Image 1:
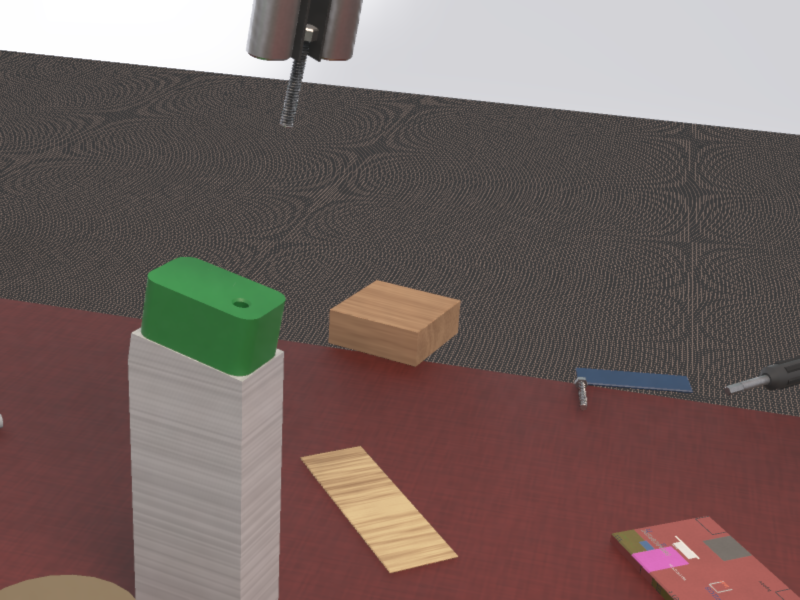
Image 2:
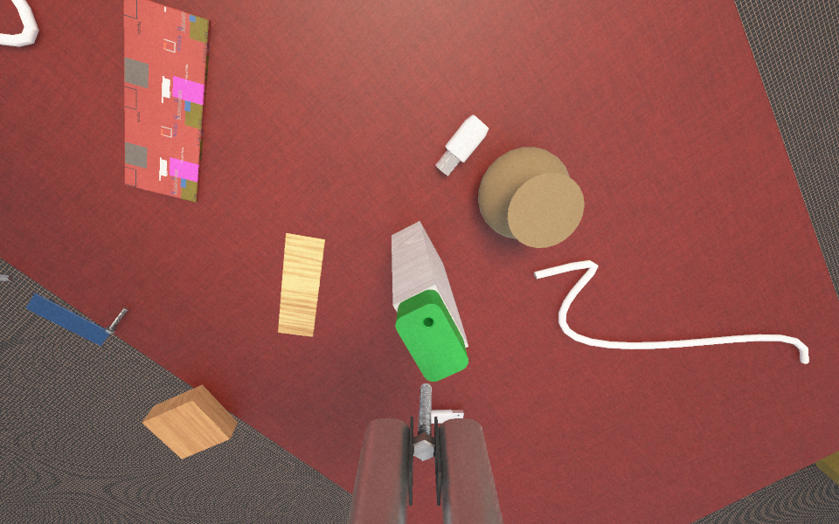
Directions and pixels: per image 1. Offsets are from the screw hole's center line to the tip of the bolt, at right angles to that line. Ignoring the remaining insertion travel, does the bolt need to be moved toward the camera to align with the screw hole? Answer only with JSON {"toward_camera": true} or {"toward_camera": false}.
{"toward_camera": false}
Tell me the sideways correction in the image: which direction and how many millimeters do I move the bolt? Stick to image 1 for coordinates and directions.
Left, 4.5 mm
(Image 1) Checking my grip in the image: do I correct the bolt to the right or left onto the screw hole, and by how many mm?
Left, 4.5 mm
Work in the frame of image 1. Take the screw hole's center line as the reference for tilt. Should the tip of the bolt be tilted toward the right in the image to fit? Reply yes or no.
yes
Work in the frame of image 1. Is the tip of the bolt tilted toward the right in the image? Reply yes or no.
no
